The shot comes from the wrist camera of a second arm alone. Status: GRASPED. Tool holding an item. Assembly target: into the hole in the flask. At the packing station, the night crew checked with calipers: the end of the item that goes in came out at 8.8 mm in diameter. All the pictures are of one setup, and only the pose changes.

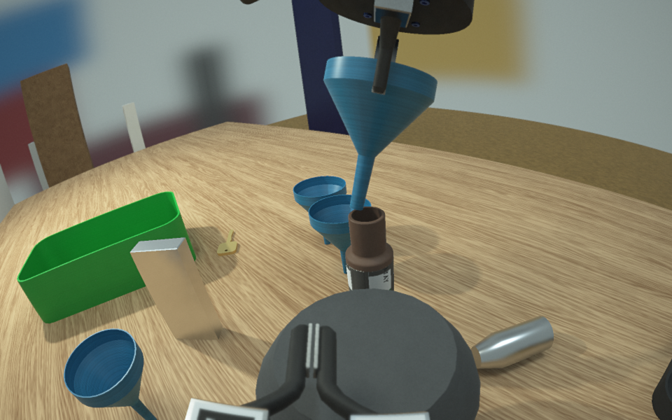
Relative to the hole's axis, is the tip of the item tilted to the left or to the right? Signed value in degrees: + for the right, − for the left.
-16

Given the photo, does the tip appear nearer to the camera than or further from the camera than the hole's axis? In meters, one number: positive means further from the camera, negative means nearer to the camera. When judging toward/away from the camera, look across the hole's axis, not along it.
0.0034

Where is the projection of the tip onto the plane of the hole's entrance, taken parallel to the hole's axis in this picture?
(356, 212)

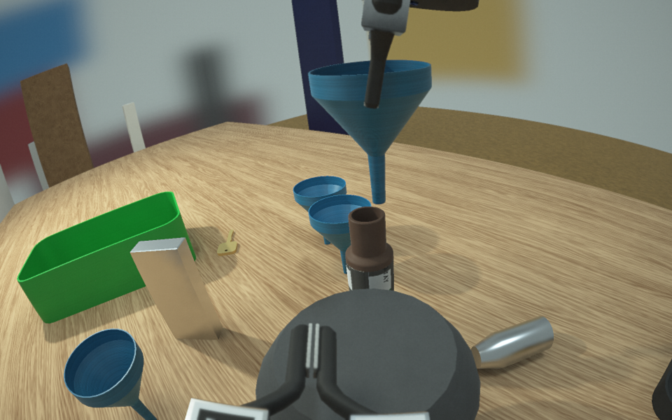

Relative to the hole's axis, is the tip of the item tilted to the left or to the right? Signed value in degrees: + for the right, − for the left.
0

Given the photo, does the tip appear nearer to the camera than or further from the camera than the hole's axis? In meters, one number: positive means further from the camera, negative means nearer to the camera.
0.0101

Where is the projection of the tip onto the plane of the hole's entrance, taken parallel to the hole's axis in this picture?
(379, 204)
